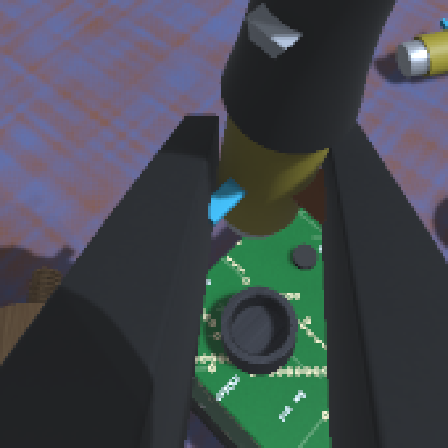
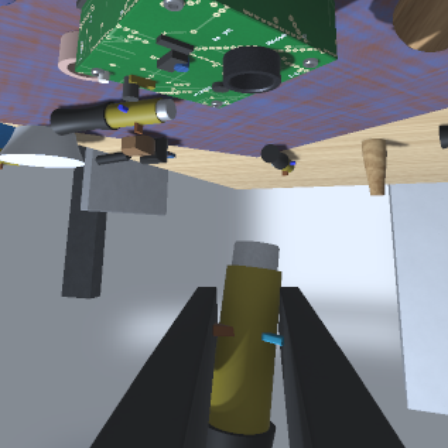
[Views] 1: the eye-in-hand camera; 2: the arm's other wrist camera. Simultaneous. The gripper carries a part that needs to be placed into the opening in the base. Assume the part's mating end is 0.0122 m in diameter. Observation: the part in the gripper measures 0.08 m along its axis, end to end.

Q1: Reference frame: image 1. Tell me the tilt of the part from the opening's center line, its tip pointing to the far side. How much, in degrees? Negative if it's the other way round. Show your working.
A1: If it were straight, the part would be seen about 30° from end-on
It's seen about 22° from end-on
Its rear end leans 30 - 22 = 8° to the near side, so its tip points to the far side
Final answer: 8
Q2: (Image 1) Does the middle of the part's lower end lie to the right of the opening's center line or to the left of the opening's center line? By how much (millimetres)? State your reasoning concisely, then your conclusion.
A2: Tip at (254, 205), opening at (259, 323)
Gap along the axis ≈ 44.8 mm
Pushed straight in, it lands at (253, 308)
Its miss has a component of 6.1 px left
Scale that way ≈ 4.57 px/mm
Offset = 6.1 / 4.57 = 1.3 mm
Final answer: 1.3 mm left
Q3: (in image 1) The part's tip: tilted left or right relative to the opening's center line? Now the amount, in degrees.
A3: 6° left
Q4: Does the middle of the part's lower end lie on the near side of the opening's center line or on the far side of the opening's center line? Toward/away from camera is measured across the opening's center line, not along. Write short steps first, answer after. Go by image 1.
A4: Image 1: tip at (254, 205), opening at (259, 323)
Image 2: tip at (257, 244), opening at (251, 83)
Let g be the gap along the axis, d the offset away from image 1's camera, and s the offset to the right in image 1
s ≈ -1.3 mm
In image 1 it looks 18.9 mm out along the axis: 0.36 g + 0.93 d + 0.01 s = 18.9
In image 2 it looks 42.6 mm out along the axis: 0.92 g + 0.38 d + 0.01 s = 42.6
Solving: g = 45.1 mm, d = 2.9 mm
Final answer: Far side
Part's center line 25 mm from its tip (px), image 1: (274, 142)
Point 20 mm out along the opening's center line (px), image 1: (260, 284)
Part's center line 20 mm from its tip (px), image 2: (248, 325)
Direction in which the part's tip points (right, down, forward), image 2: [0.12, -0.93, 0.35]
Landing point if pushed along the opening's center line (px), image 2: (256, 87)
